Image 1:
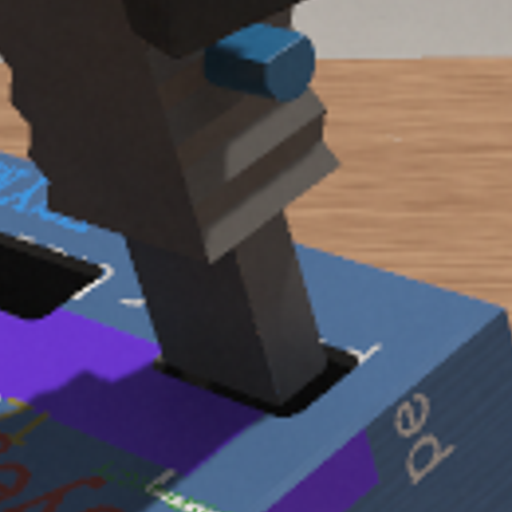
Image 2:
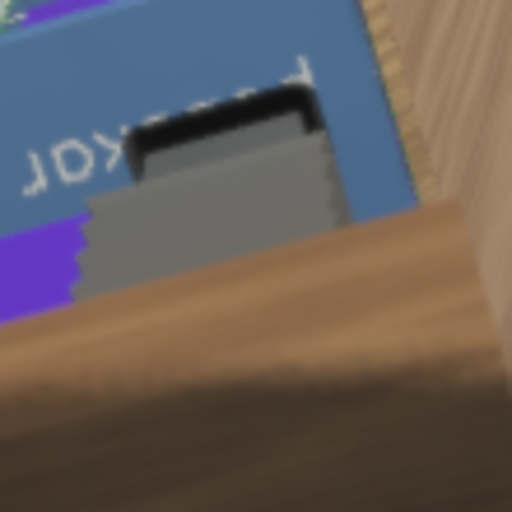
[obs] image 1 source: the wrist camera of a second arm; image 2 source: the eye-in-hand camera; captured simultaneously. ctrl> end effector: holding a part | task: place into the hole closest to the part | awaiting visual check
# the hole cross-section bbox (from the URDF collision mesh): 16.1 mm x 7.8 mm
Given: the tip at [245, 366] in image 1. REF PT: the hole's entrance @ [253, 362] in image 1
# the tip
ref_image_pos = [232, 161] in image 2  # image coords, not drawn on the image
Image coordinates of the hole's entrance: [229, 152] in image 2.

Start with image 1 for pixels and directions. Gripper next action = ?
Move the part 0.7 mm to the right. Then slide it straight in.
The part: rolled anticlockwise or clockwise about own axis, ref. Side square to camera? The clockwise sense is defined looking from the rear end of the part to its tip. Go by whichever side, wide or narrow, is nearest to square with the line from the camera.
Anticlockwise
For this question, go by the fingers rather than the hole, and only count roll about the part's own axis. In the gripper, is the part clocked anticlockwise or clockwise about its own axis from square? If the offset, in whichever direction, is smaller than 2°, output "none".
Anticlockwise
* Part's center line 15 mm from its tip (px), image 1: [199, 215]
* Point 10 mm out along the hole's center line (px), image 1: [223, 262]
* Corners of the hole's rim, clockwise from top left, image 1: [155, 363], [219, 314], [354, 361], [289, 414]
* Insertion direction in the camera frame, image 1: [0.26, 0.85, 0.45]
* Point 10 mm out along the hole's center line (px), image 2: [229, 198]
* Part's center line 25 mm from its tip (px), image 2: [233, 291]
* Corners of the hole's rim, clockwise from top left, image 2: [127, 137], [304, 86], [330, 167], [155, 216]
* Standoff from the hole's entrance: 0.2 mm
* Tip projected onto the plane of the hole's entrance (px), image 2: [232, 161]
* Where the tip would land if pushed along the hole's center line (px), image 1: [246, 367]
